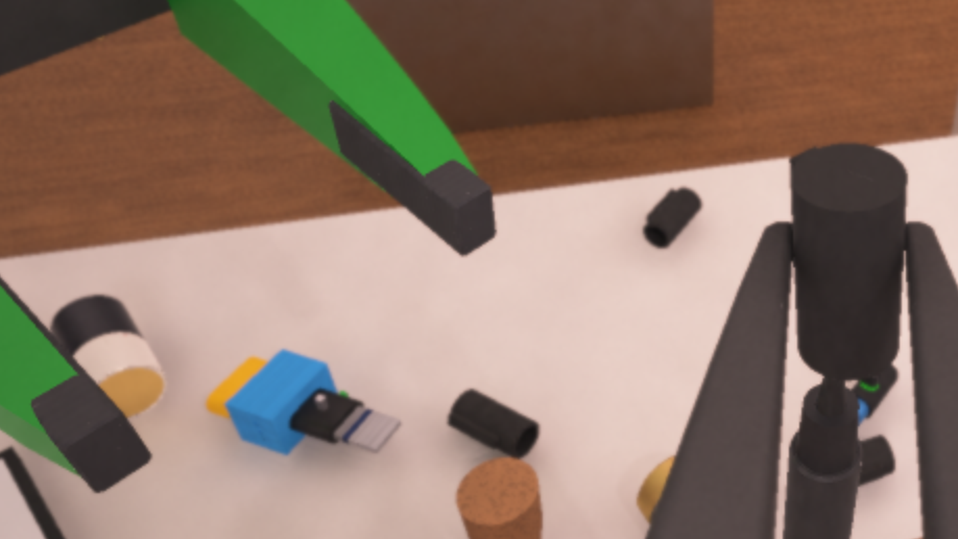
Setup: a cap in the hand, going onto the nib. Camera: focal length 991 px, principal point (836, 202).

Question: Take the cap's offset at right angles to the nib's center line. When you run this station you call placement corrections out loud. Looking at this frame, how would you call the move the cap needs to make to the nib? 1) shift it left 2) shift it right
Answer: 1
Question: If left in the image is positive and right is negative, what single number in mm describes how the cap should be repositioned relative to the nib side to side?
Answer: +2 mm
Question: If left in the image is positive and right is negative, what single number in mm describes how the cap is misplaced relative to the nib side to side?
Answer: -2 mm
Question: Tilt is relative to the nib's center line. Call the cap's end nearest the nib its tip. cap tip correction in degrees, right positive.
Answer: -5
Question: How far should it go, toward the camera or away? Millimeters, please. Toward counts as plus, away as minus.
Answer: -4 mm
